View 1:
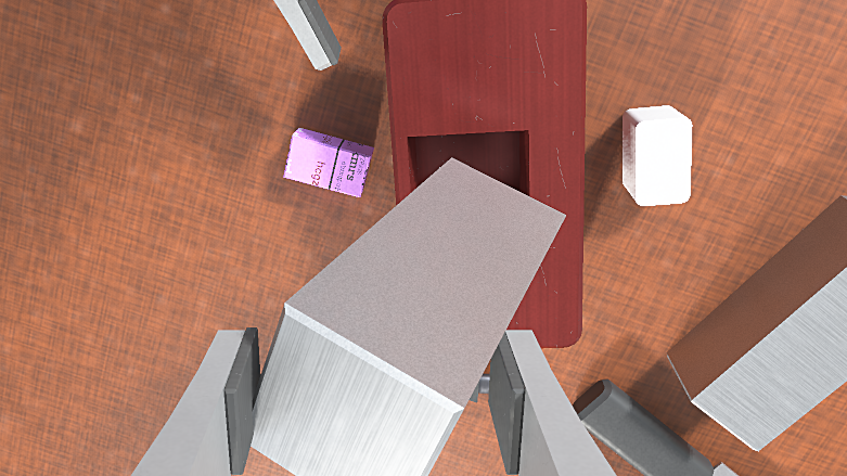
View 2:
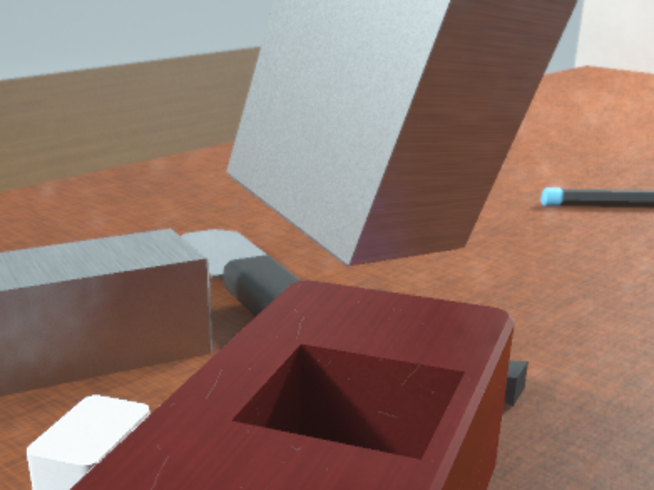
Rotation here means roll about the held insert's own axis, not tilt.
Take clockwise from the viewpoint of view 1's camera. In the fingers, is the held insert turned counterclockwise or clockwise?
clockwise
